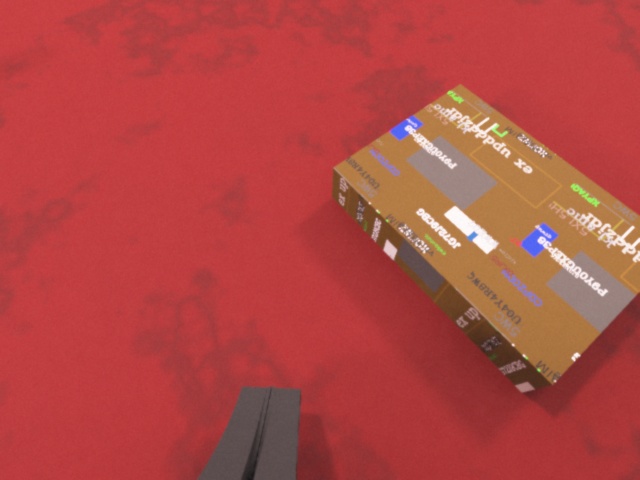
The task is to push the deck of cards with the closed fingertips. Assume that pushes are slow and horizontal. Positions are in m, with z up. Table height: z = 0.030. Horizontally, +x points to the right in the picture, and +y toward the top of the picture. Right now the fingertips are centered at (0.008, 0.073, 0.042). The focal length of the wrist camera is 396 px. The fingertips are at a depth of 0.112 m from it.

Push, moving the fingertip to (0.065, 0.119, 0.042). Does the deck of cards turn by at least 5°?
No
